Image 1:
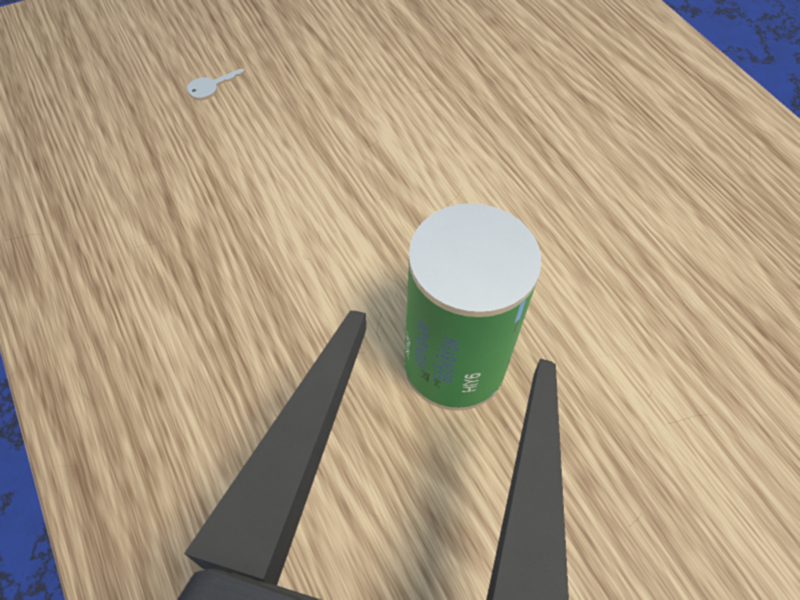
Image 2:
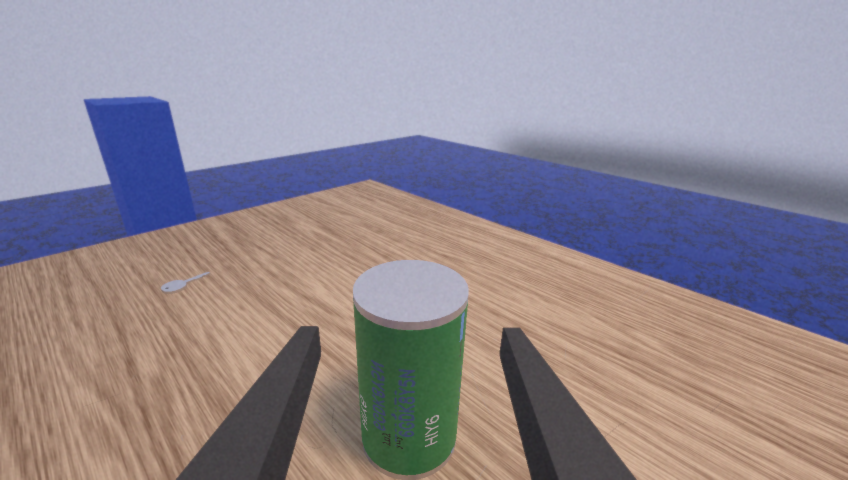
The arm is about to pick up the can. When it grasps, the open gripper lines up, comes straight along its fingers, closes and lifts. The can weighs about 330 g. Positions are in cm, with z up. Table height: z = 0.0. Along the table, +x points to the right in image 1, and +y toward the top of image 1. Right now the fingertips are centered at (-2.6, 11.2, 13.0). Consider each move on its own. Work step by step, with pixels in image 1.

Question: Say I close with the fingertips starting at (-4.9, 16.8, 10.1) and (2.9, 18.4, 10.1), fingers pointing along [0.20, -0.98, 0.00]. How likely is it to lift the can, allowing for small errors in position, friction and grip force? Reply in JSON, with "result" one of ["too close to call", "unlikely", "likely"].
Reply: Open fingertips: (398, 274) and (542, 251)
Their height above the table: 10.1 cm
Way in: clear.
The fingers overlap it by 2.4 cm from their tips.
Width at the pads: 6.2 cm
Once gripped, the pads press on it about 15° from head-on.
Weight: about 330 g
Center of mass: (463, 316)
The pads can hold that.
Answer: {"result": "likely"}

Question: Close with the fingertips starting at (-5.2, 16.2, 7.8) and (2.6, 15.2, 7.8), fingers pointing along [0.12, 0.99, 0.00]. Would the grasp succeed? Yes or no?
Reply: Open fingertips: (391, 307) and (535, 324)
Their height above the table: 7.8 cm
Way in: clear.
The fingers overlap it by 2.3 cm from their tips.
Width at the pads: 6.2 cm
Once gripped, the pads press on it about 20° from head-on.
Weight: about 330 g
Center of mass: (463, 316)
The pads can hold that.
Answer: Yes
